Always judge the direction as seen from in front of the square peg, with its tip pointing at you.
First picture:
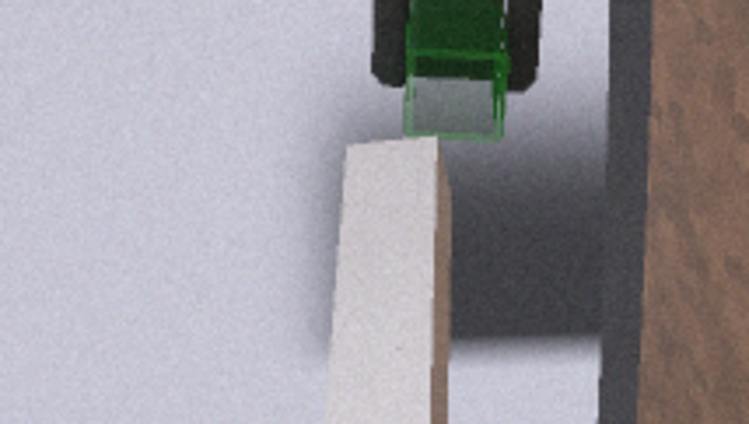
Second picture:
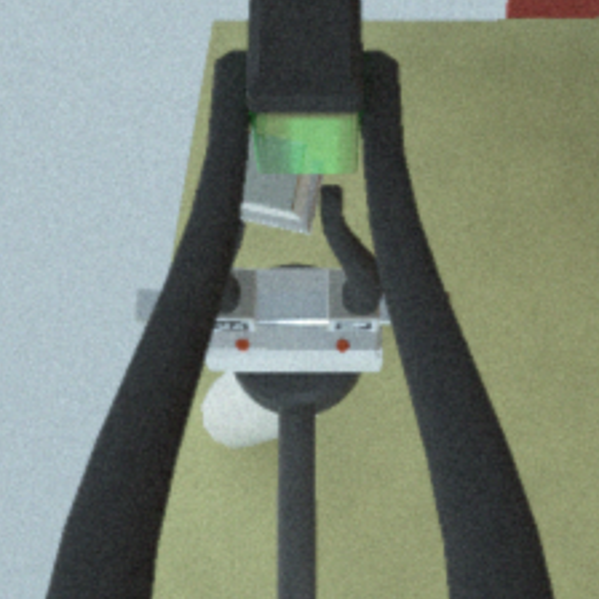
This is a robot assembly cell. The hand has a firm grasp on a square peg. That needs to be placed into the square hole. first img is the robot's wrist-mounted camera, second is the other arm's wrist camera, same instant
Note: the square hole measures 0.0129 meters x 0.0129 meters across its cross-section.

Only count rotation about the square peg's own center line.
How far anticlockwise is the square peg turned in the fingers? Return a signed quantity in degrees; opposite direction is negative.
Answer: -12
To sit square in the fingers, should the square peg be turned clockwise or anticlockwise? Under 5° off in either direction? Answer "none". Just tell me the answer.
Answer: anticlockwise
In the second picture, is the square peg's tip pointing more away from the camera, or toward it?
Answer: toward
